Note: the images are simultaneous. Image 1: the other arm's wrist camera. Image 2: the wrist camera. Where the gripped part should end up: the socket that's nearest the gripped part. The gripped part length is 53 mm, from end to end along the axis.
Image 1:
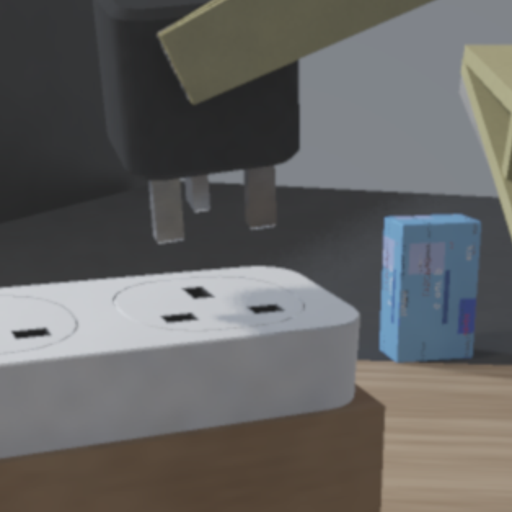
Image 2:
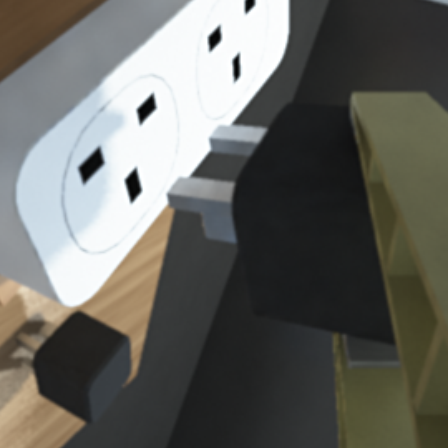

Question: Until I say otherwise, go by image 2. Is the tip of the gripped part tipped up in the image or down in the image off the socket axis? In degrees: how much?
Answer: Down, 10°
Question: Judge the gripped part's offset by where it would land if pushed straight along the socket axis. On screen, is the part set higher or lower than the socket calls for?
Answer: lower
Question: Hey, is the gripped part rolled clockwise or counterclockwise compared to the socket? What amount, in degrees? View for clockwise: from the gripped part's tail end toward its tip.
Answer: Clockwise, 7°
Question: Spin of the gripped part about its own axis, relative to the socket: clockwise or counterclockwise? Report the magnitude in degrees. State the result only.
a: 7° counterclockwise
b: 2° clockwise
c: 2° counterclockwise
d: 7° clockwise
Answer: d
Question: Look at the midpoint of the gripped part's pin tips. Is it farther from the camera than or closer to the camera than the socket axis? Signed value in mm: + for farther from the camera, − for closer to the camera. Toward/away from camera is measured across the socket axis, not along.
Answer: +2
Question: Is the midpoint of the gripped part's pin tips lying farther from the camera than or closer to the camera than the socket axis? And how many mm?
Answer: Farther, 2 mm
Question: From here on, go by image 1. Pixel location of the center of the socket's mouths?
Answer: (208, 301)
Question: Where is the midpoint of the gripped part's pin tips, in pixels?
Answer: (205, 217)
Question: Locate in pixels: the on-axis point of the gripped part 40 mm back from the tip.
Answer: (195, 47)
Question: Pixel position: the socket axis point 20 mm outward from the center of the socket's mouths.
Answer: (210, 220)
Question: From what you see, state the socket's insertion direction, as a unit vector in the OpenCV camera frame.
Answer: [-0.03, 0.94, 0.35]
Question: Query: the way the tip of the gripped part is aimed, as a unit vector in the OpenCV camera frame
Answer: [0.04, 0.86, 0.51]
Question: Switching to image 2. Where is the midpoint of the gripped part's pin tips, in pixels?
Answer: (200, 195)
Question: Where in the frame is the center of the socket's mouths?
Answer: (128, 164)
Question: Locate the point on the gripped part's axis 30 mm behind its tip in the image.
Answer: (323, 213)
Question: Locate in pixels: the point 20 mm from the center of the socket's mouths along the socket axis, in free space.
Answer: (197, 189)
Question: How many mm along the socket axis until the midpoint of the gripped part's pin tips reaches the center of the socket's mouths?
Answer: 20 mm
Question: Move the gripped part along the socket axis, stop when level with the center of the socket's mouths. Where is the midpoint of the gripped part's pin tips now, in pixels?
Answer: (130, 170)
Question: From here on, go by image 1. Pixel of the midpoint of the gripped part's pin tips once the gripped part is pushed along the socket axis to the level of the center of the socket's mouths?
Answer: (204, 298)
